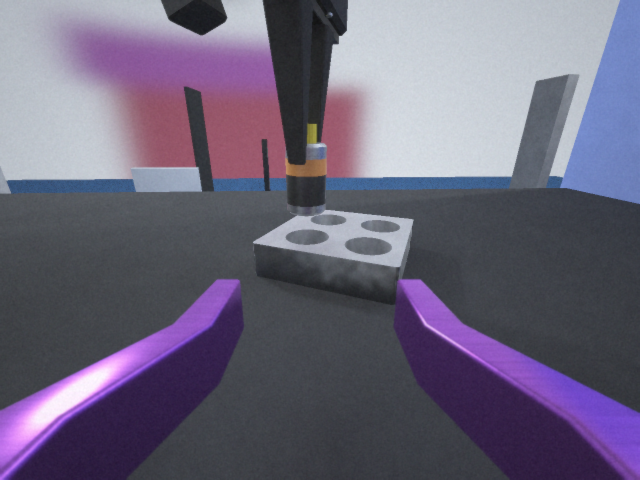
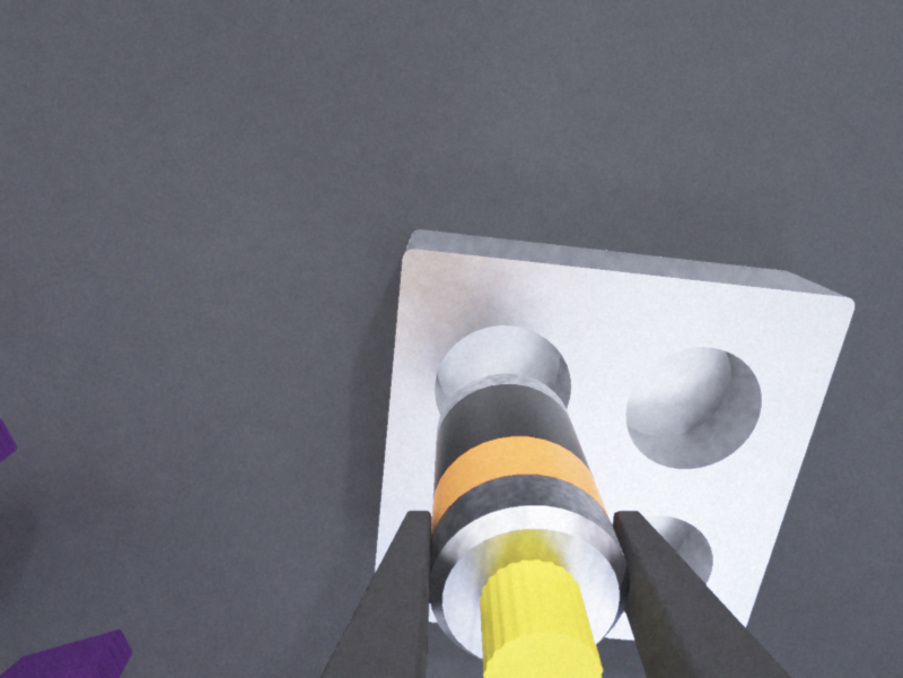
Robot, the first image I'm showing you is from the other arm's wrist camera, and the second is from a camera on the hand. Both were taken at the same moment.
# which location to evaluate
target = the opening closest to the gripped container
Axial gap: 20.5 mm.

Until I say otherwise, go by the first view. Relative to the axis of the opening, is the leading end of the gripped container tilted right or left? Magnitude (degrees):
Left, 1°
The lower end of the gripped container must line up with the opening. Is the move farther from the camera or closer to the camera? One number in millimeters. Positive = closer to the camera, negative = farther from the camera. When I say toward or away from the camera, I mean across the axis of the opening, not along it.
-1.5
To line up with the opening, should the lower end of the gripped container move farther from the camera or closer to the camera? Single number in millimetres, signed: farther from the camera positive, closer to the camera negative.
1.5
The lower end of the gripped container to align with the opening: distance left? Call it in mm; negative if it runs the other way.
-0.5
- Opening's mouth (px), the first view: (307, 236)
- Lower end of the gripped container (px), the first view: (306, 211)
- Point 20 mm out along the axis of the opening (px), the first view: (307, 211)
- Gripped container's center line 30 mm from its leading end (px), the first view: (306, 170)
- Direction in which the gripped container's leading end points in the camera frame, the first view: [-0.01, 0.93, 0.37]
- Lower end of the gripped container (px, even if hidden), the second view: (503, 430)
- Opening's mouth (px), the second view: (502, 390)
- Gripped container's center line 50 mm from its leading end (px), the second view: (532, 611)
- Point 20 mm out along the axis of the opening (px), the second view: (510, 429)
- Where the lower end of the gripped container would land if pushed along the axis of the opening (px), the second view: (496, 390)
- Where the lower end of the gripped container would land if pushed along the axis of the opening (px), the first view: (306, 237)
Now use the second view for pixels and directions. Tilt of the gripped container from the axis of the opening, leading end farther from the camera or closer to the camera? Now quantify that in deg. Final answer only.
Closer, 1°
